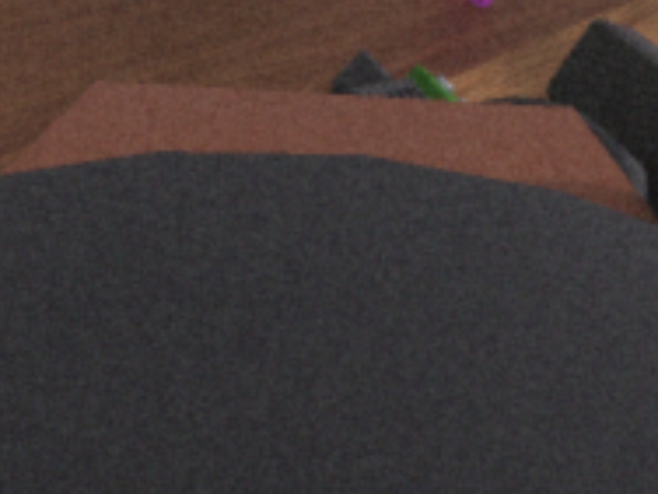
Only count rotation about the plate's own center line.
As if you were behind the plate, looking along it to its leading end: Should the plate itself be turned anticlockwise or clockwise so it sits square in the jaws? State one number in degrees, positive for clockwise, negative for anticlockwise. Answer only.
-7
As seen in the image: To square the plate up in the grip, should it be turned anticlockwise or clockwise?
Anticlockwise
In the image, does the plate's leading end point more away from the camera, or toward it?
Away
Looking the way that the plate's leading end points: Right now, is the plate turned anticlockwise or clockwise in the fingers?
Clockwise
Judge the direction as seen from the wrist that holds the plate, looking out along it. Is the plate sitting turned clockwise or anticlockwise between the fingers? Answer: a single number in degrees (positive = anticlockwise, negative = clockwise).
-7
